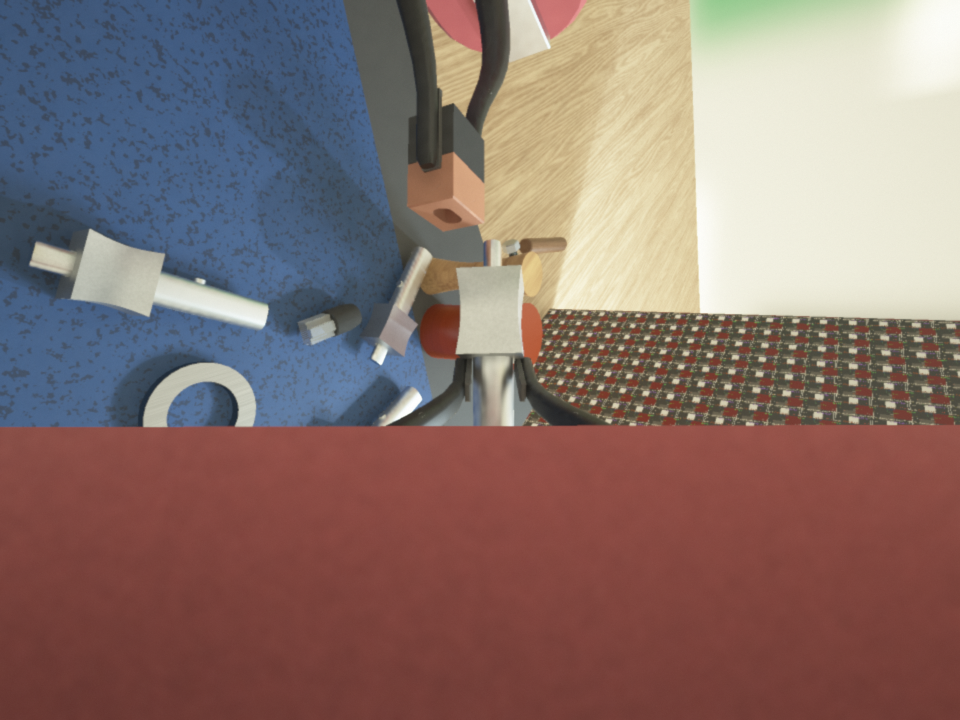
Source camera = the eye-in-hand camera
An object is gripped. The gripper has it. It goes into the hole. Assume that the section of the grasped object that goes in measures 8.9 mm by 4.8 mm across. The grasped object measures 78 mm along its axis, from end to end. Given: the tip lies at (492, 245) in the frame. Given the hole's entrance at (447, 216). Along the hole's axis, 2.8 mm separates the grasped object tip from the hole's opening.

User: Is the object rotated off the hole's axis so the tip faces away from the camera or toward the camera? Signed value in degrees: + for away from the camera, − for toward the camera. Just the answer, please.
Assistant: 0
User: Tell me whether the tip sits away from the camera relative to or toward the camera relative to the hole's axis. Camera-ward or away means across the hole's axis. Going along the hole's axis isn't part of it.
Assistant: away
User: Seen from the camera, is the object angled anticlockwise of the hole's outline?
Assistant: No
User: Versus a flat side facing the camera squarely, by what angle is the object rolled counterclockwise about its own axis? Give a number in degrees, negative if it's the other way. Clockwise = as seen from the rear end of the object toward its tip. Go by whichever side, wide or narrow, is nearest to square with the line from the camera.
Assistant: 6
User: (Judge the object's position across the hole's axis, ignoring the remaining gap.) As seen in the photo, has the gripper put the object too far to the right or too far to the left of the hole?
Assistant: It has put it too far to the right.
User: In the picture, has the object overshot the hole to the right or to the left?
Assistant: It has overshot to the right.
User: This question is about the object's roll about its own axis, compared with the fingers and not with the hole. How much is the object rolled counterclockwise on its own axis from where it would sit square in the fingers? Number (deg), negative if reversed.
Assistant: 7
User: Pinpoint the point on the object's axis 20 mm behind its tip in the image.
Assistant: (493, 314)
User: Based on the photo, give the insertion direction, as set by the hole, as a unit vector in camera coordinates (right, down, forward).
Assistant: [0.00, -0.99, 0.12]
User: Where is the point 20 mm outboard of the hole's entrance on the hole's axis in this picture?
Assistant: (447, 292)
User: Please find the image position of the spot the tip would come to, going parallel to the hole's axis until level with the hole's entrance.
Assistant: (492, 235)
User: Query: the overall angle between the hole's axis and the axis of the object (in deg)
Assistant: 0
